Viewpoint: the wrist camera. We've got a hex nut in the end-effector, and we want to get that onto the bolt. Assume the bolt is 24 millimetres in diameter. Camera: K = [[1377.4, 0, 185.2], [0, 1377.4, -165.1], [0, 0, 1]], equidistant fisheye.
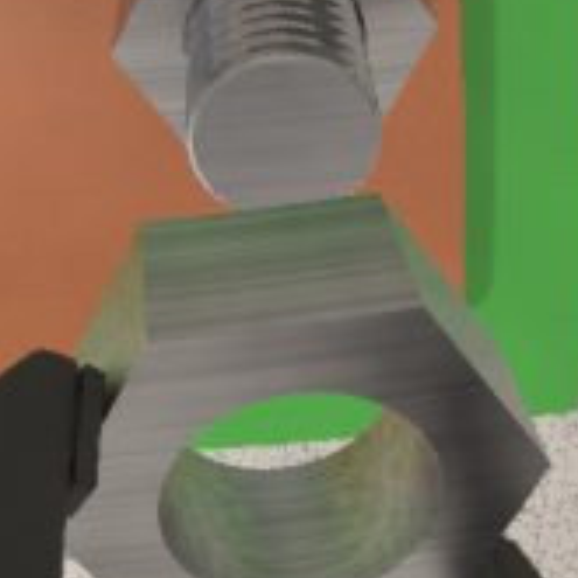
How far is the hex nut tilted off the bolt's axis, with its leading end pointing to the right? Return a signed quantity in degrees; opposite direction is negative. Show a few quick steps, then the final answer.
Leading end at (275, 373)
20 mm back along its center line: (301, 502)
If it were straight, that would be at (284, 519)
The difference has a component of 17.7 px to the right
At about 11.61 px/mm, that's 17.7 / 11.61 = 1.5 mm
Its tail end leans asin(1.5 / 20) = 4° that way, so its leading end points to the left
=> -4
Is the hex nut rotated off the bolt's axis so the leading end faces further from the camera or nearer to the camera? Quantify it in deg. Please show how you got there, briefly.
If it were straight, the hex nut would be seen about 41° from end-on
It's seen about 36° from end-on
Its tail end leans 41 - 36 = 5° nearer to the camera, so its leading end points further from the camera
=> Further, 5°
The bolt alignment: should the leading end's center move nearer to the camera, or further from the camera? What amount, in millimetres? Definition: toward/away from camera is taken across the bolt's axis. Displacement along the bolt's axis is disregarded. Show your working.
Leading end at (275, 373), bolt at (285, 142)
Gap along the axis ≈ 34.5 mm
Pushed straight on, it lands at (263, 185)
Its miss has a component of 41.4 px further from the camera
Scale that way ≈ 7.07 px/mm
Offset = 41.4 / 7.07 = 5.9 mm
=> Nearer, 5.9 mm
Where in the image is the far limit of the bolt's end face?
(291, 217)
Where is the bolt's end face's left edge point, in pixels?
(193, 149)
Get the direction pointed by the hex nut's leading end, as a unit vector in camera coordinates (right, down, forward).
[-0.05, -0.22, 0.97]
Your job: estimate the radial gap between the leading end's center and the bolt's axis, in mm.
6.6 mm
